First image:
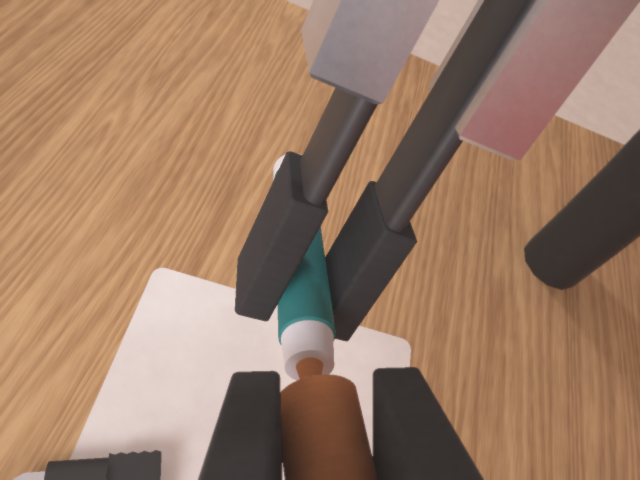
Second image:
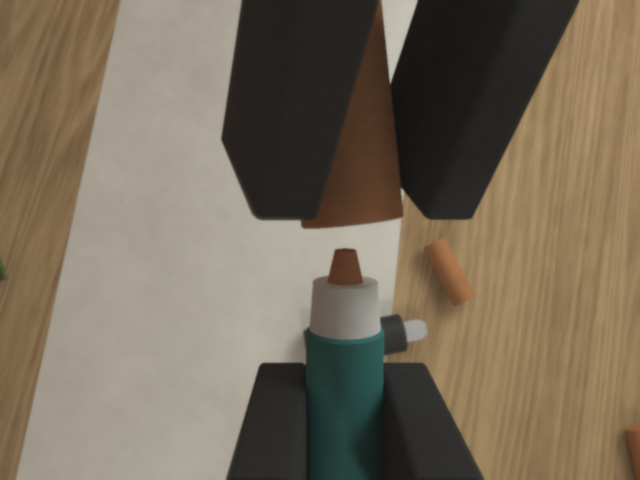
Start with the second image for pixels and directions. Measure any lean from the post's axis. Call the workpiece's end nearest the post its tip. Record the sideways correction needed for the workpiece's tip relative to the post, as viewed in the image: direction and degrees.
Left, 6.8°

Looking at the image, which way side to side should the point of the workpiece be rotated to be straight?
Left

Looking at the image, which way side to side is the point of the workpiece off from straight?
Right

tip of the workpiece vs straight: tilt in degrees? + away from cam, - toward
-3.3°

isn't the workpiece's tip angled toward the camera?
yes

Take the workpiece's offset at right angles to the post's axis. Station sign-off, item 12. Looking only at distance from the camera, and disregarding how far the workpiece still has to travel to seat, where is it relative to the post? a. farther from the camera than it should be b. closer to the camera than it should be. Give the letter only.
b

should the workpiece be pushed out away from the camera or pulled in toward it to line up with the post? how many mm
pushed out away from the camera, 3.8 mm

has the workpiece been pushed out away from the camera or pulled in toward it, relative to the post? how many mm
pulled in toward the camera, 3.8 mm

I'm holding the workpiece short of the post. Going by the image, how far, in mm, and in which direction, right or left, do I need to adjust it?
1.1 mm, left

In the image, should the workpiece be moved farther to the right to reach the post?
No
